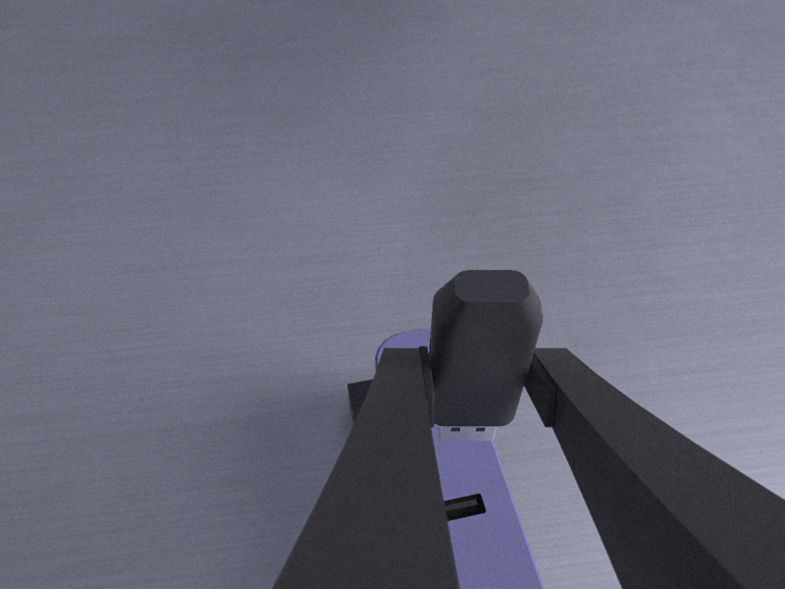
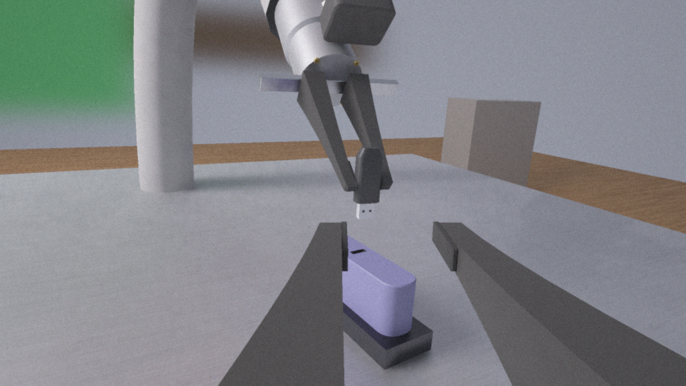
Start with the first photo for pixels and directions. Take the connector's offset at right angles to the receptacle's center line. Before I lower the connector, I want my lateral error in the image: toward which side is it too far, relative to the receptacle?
The left.

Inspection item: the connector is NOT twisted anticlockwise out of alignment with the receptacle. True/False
True

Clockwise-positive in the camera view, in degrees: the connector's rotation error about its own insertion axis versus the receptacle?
12°

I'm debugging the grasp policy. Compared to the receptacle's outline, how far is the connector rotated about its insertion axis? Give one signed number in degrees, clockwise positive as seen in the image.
12°

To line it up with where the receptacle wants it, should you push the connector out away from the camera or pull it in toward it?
Pull in

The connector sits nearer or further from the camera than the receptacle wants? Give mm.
Further, 5.8 mm.
